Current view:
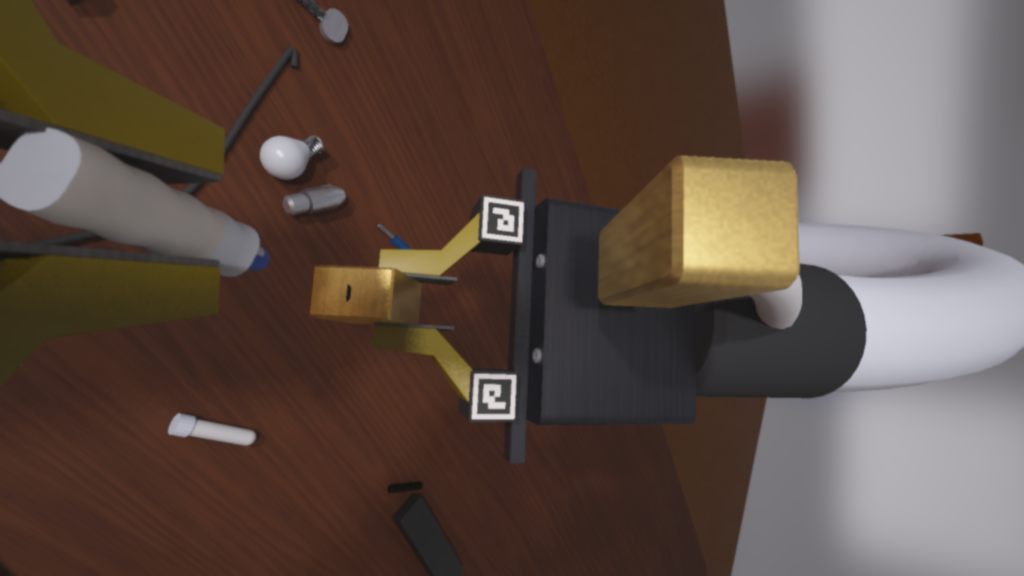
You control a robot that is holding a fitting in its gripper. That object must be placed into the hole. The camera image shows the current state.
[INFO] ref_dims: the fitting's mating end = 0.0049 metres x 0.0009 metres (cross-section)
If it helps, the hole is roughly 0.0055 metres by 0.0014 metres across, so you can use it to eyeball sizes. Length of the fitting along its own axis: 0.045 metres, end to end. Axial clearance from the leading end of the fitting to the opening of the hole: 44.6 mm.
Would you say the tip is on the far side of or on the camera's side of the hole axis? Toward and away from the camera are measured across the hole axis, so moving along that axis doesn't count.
camera's side

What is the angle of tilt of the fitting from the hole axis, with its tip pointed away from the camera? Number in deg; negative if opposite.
2

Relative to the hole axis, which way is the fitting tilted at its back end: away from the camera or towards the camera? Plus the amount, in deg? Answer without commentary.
towards, 2 deg

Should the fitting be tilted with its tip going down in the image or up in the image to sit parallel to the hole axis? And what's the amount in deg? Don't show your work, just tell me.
up, 3 deg

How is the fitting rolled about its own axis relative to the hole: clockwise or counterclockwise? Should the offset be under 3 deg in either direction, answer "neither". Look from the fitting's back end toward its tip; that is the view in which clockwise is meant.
clockwise

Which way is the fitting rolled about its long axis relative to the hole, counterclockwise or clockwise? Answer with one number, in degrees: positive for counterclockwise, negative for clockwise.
-20
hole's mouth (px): [348, 292]
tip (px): [266, 263]
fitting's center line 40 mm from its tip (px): [78, 185]
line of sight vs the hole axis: 24 deg
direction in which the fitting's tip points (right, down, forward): [0.00, 0.17, 0.98]
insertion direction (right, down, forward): [0.05, 0.14, 0.99]
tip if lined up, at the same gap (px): [259, 265]
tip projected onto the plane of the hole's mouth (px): [353, 291]
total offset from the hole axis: 1.6 mm
